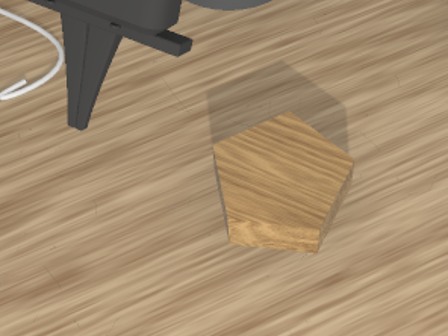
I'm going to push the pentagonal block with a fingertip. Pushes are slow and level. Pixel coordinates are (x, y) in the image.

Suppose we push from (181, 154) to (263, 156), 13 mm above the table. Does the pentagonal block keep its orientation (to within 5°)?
No.
